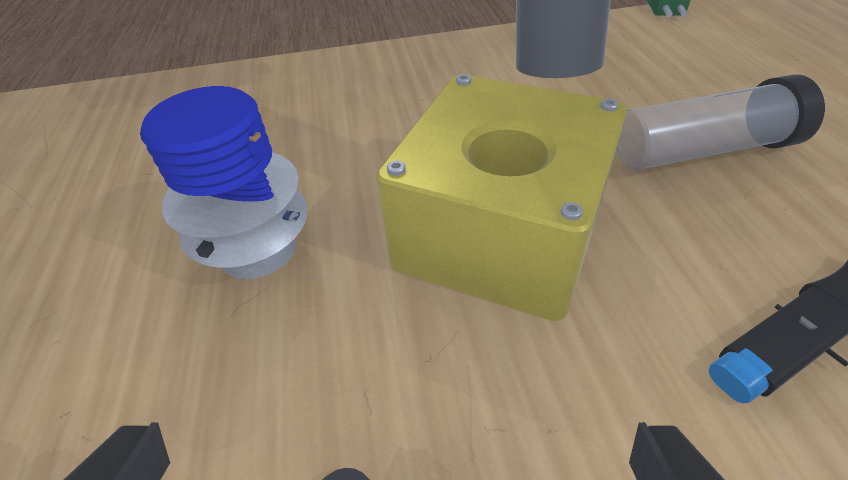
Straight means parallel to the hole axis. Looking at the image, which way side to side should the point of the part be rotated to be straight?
Left

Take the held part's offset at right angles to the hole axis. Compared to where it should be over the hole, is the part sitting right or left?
right

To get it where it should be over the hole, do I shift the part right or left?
left

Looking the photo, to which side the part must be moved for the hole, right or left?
Left

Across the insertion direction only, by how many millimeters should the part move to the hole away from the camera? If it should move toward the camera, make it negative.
-10.5 mm

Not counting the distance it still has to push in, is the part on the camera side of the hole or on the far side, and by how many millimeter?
On the far side, 10.5 mm.

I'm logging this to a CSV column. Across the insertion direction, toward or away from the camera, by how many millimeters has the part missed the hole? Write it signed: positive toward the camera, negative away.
-10.5

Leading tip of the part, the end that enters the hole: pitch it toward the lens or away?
Away

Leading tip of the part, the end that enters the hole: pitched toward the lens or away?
Toward the lens

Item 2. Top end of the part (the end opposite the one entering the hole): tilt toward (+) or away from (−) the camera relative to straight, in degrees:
-9°
